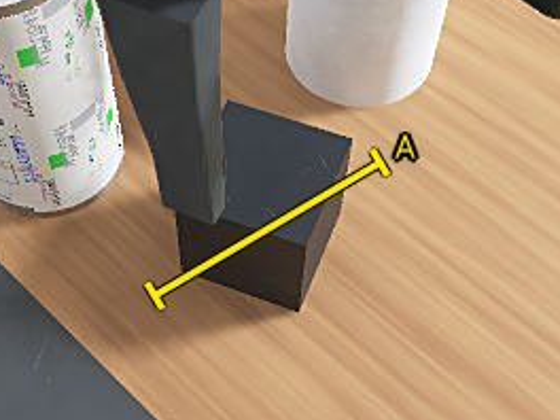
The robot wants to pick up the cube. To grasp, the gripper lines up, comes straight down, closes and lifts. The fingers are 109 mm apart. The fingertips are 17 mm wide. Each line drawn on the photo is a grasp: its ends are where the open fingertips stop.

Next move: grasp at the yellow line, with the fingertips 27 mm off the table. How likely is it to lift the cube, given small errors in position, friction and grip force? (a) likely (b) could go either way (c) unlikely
a
